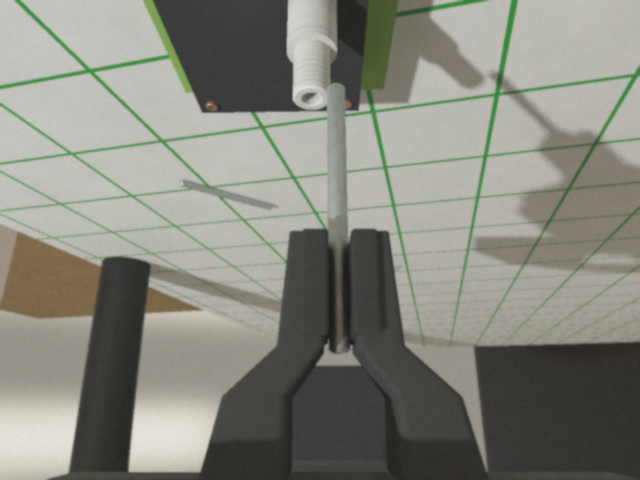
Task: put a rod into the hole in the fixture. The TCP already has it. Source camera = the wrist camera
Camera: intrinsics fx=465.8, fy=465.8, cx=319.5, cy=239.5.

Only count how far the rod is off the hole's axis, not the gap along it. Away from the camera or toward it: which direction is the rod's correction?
Away from the camera.

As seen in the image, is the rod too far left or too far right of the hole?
Too far right

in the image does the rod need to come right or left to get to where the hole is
left

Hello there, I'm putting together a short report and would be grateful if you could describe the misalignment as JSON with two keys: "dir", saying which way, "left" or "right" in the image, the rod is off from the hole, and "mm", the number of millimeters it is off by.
{"dir": "right", "mm": 6.4}
